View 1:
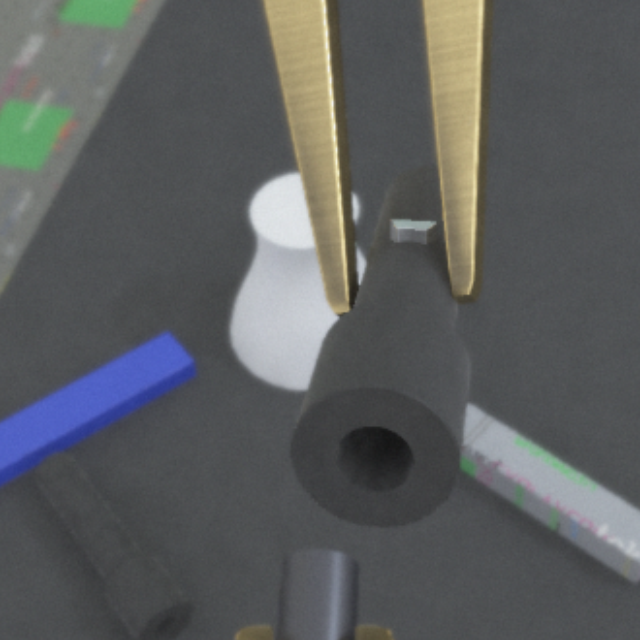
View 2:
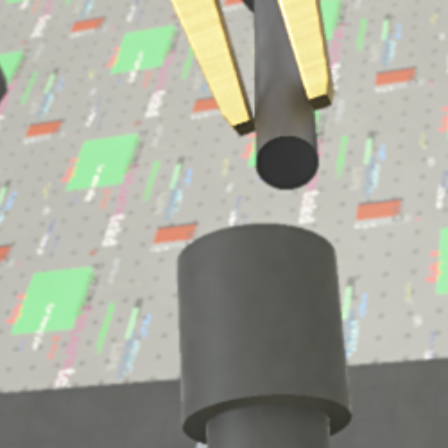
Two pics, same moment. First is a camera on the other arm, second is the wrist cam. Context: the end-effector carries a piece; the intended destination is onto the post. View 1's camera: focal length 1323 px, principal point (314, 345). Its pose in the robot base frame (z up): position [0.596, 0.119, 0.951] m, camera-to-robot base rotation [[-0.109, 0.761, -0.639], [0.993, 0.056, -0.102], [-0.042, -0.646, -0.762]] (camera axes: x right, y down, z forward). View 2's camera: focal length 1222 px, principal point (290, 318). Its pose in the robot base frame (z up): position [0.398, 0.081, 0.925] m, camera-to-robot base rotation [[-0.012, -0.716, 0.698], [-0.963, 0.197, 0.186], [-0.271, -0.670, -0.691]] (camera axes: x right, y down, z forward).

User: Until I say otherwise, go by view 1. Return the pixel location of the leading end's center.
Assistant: (374, 459)
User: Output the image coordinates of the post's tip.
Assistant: (320, 566)
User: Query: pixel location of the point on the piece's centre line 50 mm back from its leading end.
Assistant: (413, 271)
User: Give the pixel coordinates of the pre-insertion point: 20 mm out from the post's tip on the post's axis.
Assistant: (330, 406)
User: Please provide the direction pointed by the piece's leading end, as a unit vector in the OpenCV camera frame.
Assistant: [-0.15, 0.48, -0.87]
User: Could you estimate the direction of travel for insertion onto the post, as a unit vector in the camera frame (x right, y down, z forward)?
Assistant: [-0.06, 0.82, -0.56]
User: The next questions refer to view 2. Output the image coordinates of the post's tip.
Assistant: (287, 163)
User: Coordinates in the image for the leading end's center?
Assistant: (256, 259)
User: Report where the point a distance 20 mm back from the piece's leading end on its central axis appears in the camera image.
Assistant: (266, 413)
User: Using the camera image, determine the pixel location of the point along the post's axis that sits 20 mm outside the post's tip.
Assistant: (291, 254)
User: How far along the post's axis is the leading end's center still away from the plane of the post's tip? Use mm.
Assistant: 14.9 mm
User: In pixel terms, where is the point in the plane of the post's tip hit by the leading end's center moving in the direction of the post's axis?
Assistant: (255, 192)
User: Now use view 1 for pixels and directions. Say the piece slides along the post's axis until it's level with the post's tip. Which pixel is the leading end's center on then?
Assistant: (370, 580)
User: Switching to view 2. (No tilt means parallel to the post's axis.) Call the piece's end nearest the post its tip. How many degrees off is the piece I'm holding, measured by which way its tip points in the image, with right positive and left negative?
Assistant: -2°
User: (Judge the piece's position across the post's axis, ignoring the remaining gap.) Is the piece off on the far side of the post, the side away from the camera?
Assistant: Yes
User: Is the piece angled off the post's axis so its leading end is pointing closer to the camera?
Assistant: yes
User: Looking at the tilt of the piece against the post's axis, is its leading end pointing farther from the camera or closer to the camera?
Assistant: closer
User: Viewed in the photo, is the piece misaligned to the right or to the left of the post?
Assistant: Left
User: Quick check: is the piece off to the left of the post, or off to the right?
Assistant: It's off to the left.
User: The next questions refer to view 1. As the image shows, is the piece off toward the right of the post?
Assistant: Yes
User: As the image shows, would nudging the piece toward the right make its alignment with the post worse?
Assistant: Yes
